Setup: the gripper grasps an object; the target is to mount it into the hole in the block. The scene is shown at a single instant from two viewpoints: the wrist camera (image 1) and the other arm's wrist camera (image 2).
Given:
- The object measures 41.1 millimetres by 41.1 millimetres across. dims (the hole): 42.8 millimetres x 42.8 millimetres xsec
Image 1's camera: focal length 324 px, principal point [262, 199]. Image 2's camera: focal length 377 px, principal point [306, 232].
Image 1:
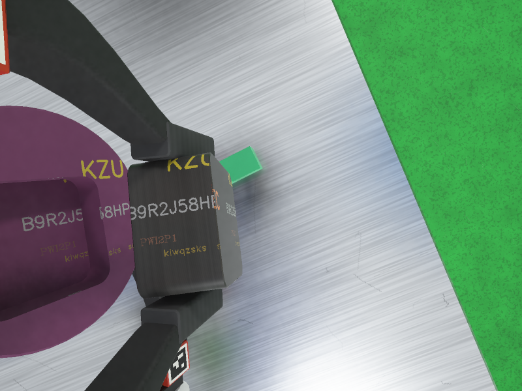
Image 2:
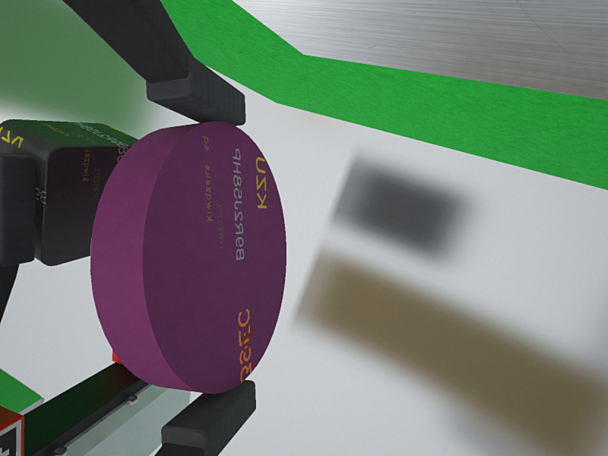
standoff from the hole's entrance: 32.0 mm
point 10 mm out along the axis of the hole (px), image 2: [162, 257]
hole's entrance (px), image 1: [49, 240]
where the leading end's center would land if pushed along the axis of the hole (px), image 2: [182, 198]

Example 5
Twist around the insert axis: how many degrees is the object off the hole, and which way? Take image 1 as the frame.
11°, clockwise

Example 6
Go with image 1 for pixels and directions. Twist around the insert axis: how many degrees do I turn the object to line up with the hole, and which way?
11°, counterclockwise
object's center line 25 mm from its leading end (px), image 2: [58, 176]
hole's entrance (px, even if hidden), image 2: [187, 258]

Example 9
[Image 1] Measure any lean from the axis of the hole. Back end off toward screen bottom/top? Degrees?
Toward screen top, 7°

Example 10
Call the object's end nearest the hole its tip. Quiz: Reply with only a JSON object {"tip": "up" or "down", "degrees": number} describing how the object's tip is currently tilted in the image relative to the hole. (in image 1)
{"tip": "down", "degrees": 7}
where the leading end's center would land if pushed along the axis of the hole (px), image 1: [100, 232]

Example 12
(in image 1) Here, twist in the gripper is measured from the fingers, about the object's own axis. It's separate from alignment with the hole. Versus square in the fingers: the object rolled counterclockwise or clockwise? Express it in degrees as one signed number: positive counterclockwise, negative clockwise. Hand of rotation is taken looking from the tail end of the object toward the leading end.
-8

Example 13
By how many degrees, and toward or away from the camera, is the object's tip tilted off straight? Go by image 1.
25 degrees, toward the camera.
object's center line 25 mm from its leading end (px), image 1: [228, 221]
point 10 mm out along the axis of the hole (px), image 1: [66, 240]

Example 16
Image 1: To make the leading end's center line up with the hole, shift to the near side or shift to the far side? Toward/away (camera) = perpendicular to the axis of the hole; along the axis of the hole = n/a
near side

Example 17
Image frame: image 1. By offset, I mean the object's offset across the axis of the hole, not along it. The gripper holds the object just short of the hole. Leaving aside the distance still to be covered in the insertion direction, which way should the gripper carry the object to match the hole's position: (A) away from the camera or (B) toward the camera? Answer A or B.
B
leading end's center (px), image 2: [105, 202]

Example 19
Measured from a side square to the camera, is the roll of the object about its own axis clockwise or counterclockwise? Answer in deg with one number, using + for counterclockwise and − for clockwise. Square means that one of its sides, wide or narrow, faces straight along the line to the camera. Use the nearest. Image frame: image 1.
-4
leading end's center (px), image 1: [158, 231]

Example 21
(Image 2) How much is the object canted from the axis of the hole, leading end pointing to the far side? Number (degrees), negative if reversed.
-2

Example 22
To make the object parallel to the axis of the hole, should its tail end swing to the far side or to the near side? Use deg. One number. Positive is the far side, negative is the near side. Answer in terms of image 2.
-2
